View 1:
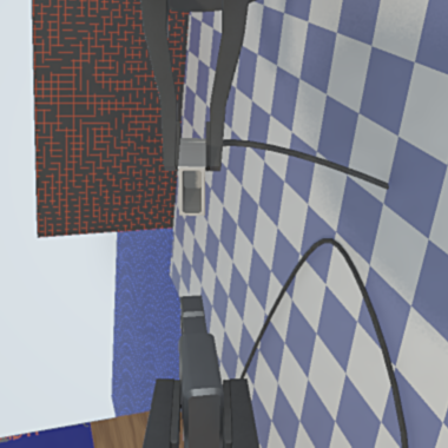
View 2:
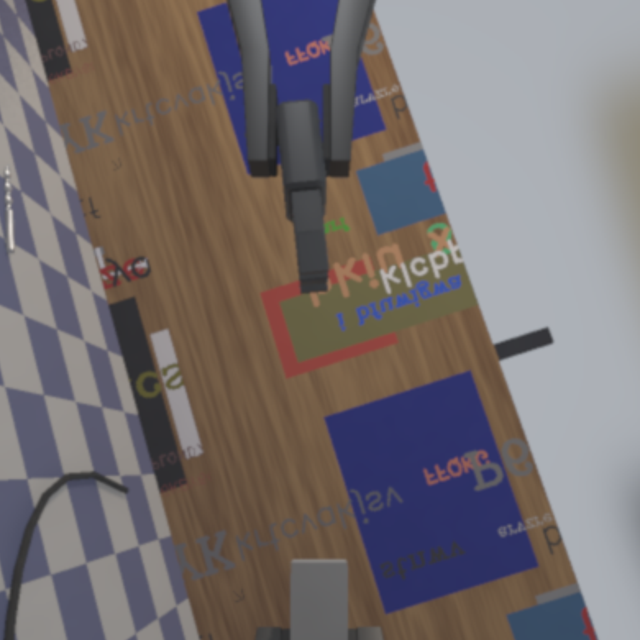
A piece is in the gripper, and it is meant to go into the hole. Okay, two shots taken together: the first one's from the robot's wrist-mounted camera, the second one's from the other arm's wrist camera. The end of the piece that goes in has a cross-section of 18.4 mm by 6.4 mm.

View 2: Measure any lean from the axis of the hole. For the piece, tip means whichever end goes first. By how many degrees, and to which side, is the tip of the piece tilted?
6° to the right

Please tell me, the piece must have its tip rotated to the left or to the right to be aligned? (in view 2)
To the left.

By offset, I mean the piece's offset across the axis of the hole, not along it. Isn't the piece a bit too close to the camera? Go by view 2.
No

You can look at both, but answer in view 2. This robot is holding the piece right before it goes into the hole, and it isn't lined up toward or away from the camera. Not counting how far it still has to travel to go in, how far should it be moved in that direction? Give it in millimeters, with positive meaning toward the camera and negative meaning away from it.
+6 mm

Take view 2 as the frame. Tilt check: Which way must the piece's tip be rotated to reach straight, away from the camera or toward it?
The tip must be rotated 4° toward the camera.

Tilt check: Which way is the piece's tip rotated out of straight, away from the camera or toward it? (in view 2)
The tip is rotated 4° away from the camera.

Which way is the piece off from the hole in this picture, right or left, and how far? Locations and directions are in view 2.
Left, 1 mm
